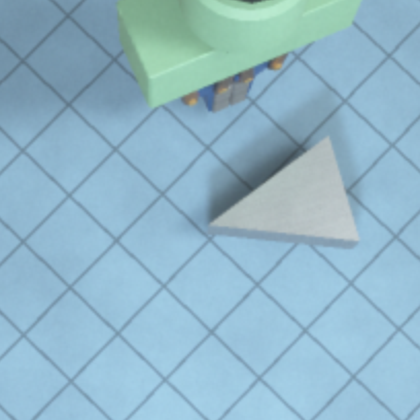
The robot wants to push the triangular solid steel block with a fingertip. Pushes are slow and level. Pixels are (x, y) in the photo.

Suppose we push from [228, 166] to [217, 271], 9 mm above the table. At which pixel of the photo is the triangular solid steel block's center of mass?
[296, 205]

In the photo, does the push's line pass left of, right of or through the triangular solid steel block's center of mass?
Left of it

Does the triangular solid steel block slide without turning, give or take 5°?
No
